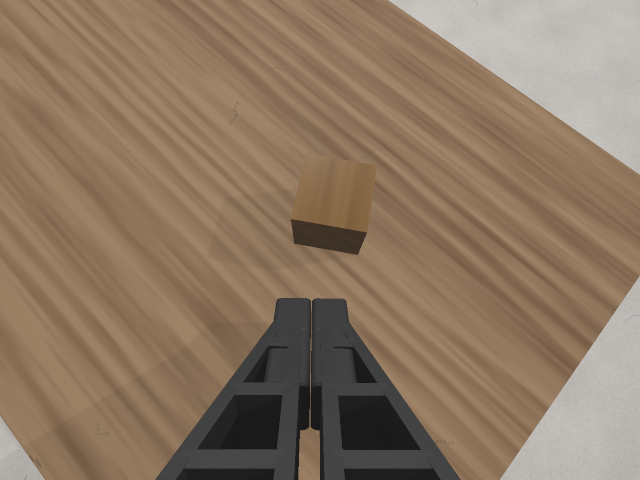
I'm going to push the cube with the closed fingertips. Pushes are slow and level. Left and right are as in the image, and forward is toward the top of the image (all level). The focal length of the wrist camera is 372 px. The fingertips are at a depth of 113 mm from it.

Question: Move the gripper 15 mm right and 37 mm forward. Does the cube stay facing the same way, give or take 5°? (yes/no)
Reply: no
